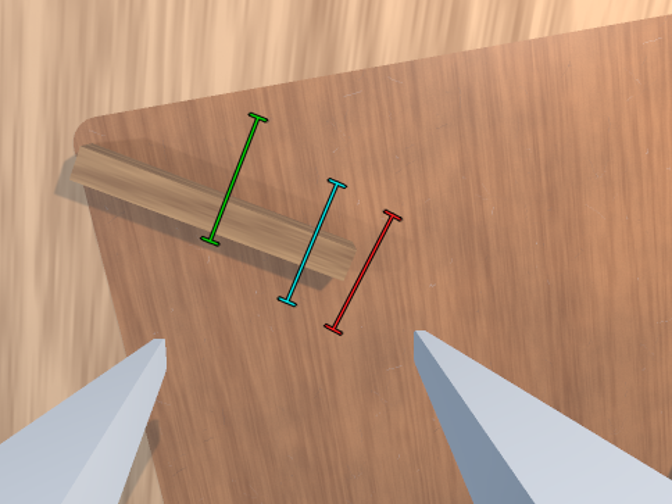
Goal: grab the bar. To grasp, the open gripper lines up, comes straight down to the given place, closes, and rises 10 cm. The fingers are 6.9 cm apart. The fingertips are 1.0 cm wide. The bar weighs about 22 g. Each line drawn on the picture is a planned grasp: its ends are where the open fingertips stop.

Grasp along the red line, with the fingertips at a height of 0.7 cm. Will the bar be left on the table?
Yes.
